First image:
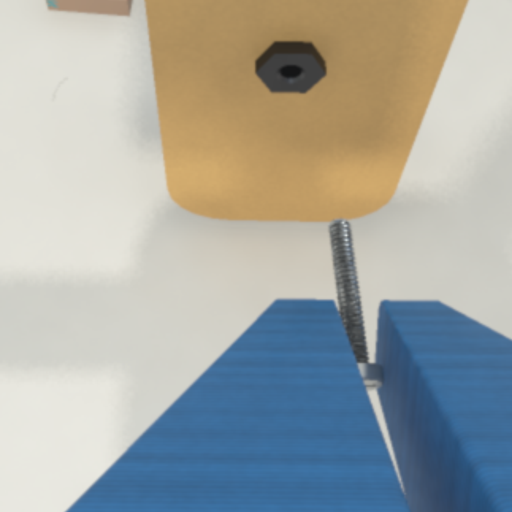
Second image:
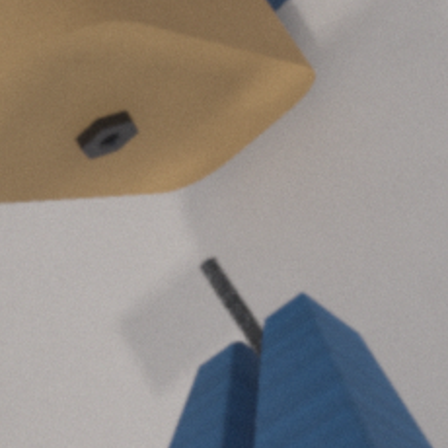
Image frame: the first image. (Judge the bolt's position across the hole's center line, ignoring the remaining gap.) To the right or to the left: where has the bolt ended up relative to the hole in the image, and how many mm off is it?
To the right, 5.9 mm
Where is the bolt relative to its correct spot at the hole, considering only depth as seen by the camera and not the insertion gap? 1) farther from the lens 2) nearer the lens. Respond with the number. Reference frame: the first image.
2
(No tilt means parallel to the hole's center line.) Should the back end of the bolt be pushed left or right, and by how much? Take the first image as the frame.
Left, 4.3°
